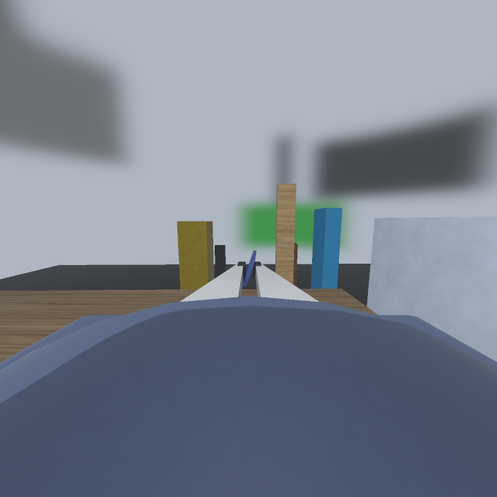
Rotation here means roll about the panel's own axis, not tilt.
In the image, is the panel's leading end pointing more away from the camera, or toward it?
Away

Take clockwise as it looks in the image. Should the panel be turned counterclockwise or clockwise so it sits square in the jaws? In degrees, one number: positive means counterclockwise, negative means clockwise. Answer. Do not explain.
+19
